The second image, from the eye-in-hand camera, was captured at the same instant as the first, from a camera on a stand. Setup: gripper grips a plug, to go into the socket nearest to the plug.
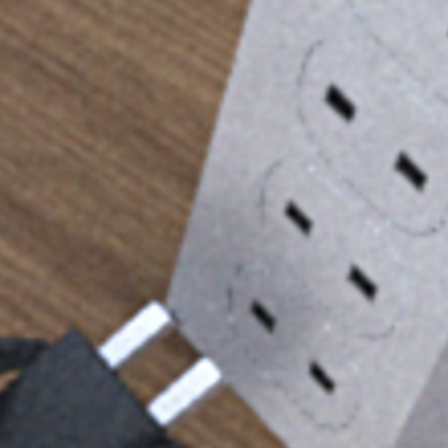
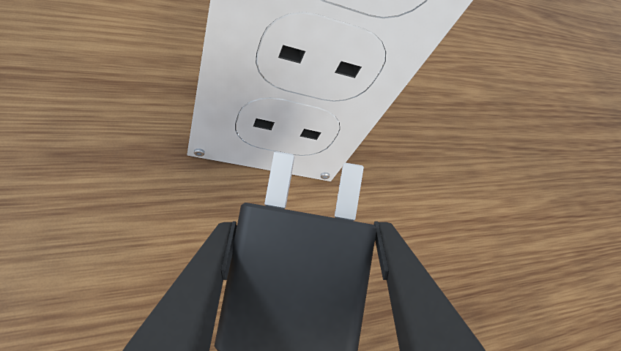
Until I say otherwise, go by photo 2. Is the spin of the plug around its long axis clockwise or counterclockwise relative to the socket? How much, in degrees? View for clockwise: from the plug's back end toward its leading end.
19° counterclockwise

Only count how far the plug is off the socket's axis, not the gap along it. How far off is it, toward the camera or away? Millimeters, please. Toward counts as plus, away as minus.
-2.4 mm

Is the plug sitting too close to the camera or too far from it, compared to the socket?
Too far

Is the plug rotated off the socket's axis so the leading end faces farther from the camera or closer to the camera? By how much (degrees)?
25° closer

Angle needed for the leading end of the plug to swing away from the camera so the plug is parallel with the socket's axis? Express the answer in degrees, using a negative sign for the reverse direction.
25

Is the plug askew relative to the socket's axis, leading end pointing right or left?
right

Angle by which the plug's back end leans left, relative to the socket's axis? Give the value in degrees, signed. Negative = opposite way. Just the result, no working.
11

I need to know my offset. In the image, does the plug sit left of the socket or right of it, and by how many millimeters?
Left of it, 1.2 mm

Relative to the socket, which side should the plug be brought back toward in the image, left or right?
Right
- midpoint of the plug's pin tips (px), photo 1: x=191, y=341
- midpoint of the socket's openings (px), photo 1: x=330, y=250
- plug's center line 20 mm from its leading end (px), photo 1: x=124, y=399
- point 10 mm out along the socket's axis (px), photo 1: x=297, y=270
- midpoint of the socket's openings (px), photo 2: x=320, y=62
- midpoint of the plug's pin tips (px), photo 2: x=318, y=159
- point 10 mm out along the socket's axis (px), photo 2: x=321, y=82
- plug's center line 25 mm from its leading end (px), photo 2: x=305, y=237
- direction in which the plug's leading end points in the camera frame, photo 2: [0.17, -0.98, 0.10]
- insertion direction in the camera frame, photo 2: [0.00, -0.86, 0.52]
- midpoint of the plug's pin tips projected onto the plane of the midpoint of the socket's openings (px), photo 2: x=317, y=67
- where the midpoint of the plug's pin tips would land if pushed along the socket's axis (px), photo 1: x=326, y=256

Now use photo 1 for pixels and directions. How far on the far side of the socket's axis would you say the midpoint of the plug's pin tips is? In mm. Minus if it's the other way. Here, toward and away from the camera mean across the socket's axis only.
2.6
